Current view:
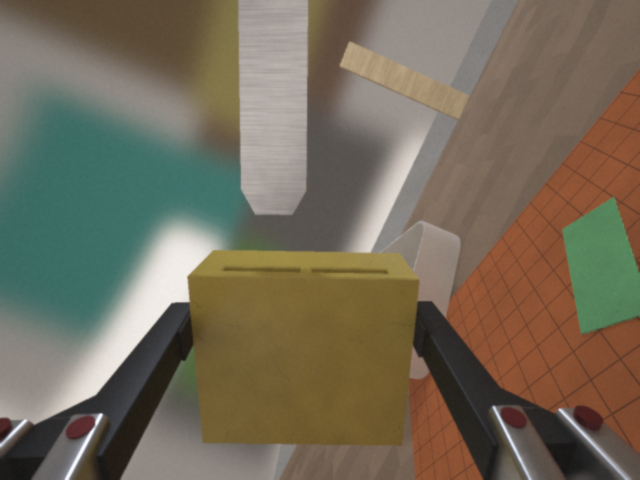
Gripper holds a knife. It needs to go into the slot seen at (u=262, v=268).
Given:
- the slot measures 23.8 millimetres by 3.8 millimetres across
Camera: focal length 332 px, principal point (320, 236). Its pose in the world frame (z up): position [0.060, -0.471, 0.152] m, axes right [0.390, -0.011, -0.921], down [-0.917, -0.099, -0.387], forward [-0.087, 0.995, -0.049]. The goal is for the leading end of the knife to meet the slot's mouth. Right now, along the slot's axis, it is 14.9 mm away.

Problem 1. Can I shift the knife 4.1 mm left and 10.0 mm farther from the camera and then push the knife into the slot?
Not yet. That move goes the wrong way. Tilt the knife's rear end 8 degrees closer to the camera, pivoting on its tip. Twist it 4 degrees counterclockwise, as seen from its rear end. Shift the knife 4.1 mm left and 10.0 mm closer to the camera. Then slide it straight in.

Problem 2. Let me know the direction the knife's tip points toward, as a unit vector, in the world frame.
[-0.93, 0.03, -0.38]

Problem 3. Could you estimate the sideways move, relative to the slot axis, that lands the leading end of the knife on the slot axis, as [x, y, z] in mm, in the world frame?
[-2.6, -10.3, 1.7]
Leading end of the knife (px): (273, 214)
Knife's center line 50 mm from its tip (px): (273, 52)
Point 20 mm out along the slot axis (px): (260, 204)
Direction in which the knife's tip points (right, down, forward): [-0.02, 0.99, 0.13]
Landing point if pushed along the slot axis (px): (274, 257)
